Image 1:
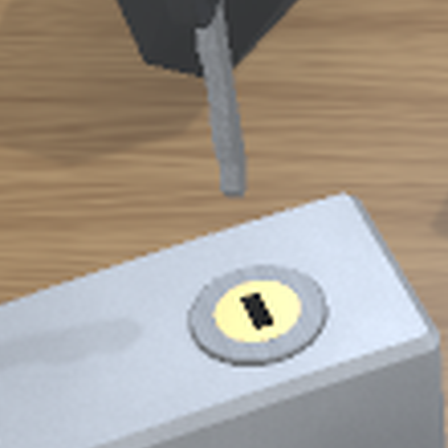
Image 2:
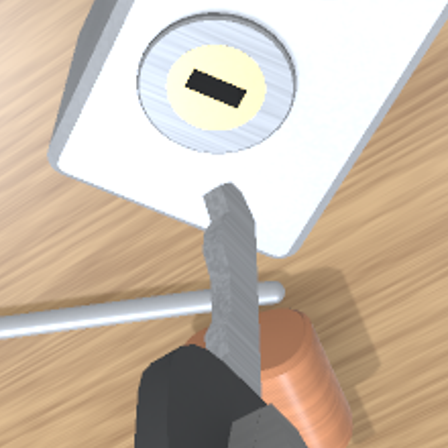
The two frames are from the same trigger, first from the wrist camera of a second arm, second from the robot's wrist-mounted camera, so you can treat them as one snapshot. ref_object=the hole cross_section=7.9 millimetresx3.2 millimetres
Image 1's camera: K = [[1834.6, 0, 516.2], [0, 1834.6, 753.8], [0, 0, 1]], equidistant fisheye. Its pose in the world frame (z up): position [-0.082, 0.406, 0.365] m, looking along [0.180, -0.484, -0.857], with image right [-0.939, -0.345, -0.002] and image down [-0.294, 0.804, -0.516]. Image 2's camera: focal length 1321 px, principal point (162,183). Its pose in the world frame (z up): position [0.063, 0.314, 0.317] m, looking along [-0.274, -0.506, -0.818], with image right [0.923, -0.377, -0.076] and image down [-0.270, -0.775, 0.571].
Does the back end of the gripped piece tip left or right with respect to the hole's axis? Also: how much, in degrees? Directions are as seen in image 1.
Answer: Left, 1°

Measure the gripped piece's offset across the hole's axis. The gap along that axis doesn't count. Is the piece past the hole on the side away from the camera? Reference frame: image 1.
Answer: Yes

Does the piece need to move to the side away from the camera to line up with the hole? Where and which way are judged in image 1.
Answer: No

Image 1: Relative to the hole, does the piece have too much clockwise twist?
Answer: Yes.

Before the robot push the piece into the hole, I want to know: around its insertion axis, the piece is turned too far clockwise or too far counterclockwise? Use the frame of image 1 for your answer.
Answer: Too far clockwise

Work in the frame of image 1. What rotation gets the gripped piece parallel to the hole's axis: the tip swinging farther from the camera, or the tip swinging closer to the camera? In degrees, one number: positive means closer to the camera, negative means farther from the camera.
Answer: -2

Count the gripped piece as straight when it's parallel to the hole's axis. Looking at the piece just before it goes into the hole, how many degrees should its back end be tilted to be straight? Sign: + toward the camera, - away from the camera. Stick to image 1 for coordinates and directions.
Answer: +2°

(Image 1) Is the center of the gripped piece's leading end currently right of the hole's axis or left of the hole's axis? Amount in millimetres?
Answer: Left, 0.4 mm
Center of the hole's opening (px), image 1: (257,311)
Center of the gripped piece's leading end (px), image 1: (236,192)
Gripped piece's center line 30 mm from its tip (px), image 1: (208,24)
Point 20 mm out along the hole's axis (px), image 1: (242,215)
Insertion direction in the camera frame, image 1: [0.00, 0.52, 0.86]
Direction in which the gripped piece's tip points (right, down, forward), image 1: [0.02, 0.55, 0.84]
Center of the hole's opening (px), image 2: (215,88)
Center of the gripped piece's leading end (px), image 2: (228,192)
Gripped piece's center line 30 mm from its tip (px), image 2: (229,366)
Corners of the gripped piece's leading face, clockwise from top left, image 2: (213,192), (231,181), (242,193), (224,204)
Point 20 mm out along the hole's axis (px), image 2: (208,172)
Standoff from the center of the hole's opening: 22.3 mm
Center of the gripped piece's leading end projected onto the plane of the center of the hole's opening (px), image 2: (234,97)
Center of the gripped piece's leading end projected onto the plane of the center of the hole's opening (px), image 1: (252,299)
